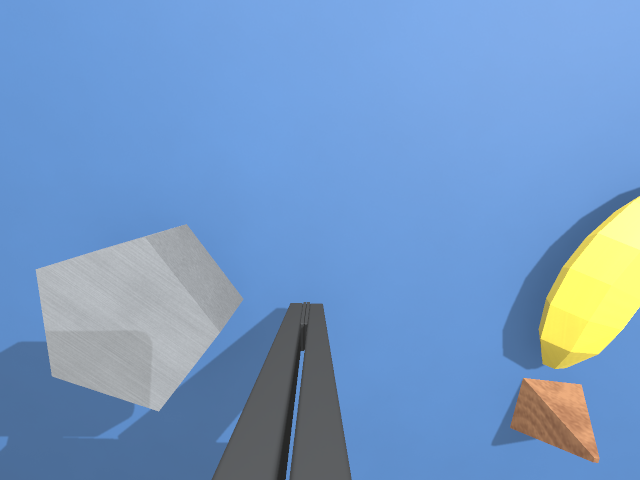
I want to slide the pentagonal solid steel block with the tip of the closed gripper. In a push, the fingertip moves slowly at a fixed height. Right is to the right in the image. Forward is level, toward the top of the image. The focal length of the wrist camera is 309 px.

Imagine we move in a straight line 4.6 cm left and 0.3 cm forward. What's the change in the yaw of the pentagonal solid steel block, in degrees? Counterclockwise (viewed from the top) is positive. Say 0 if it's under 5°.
0

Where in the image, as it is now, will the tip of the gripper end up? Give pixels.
(217, 307)

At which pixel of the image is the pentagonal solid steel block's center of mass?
(147, 310)

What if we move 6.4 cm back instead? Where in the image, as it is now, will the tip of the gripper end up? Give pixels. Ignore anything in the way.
(307, 421)

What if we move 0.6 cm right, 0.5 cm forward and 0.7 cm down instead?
(319, 300)
